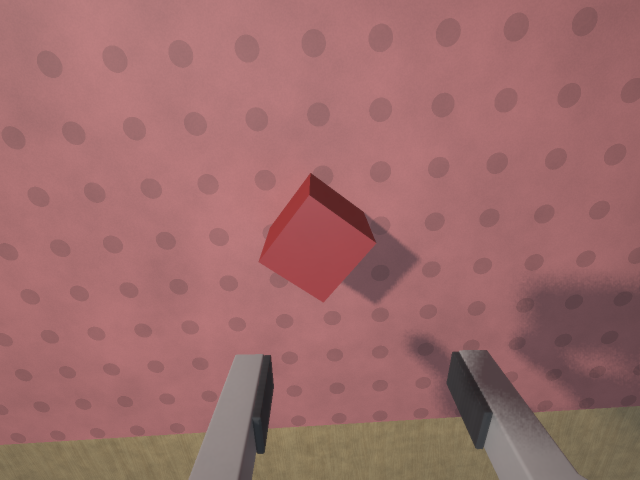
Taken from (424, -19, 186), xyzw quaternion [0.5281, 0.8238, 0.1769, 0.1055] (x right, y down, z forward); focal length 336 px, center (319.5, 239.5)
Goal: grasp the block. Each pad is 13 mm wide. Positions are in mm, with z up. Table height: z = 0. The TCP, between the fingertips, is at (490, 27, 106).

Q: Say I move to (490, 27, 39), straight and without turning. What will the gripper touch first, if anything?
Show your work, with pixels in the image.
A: Path of the gripper's tip: (360, 368) to (343, 266)
Height above the table: 106 mm to 39 mm
After 62 mm, a finger hits the block at (287, 280).
Answer: The block
